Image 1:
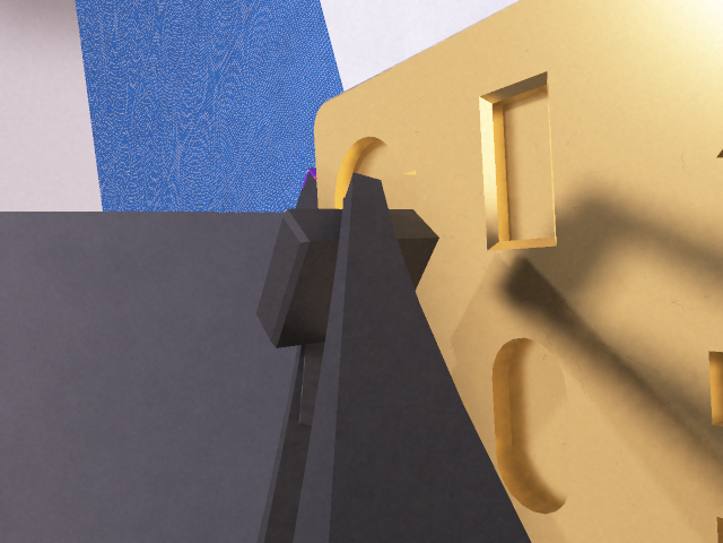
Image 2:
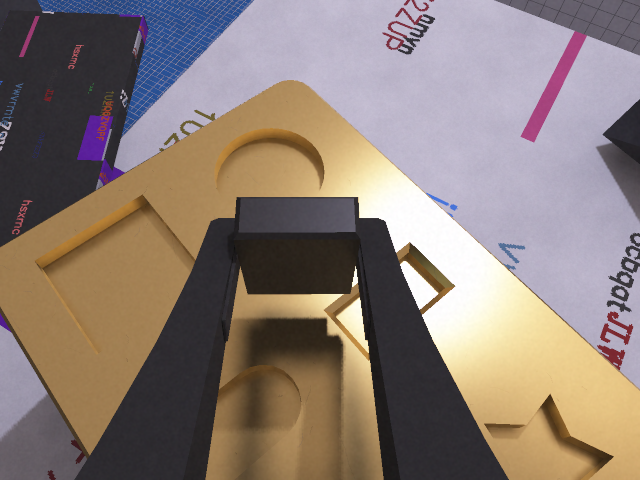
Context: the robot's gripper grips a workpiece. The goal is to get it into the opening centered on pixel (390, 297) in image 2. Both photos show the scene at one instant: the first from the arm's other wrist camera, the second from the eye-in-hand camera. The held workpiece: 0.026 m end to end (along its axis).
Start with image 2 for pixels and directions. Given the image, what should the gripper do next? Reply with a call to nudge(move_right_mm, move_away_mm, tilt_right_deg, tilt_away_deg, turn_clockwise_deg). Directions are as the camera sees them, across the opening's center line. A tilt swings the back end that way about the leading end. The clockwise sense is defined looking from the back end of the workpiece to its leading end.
nudge(20.7, 5.2, 0, 0, -39)
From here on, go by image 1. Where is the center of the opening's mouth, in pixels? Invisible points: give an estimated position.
[515, 166]
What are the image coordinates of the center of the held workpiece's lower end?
[408, 272]
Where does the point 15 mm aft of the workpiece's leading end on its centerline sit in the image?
[335, 277]
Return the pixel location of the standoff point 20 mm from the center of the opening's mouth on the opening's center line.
[425, 161]
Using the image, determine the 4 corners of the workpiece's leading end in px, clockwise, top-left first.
[418, 216], [438, 238], [399, 324], [382, 301]
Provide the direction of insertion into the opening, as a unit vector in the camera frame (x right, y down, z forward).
[0.84, -0.05, 0.54]
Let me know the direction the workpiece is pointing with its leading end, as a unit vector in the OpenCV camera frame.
[0.84, -0.05, 0.54]
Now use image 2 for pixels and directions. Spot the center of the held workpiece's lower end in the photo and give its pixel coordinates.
[299, 277]
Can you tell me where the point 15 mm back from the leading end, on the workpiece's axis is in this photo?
[298, 244]
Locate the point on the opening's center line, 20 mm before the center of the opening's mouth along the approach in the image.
[404, 261]
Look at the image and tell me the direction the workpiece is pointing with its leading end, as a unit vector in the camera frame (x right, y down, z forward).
[-0.02, 0.47, 0.88]
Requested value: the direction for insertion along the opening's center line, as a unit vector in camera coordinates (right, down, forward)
[-0.02, 0.47, 0.88]
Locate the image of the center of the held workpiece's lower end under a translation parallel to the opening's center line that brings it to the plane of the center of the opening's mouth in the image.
[300, 302]
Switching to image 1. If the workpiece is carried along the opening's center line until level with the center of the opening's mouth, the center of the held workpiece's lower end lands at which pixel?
[470, 268]
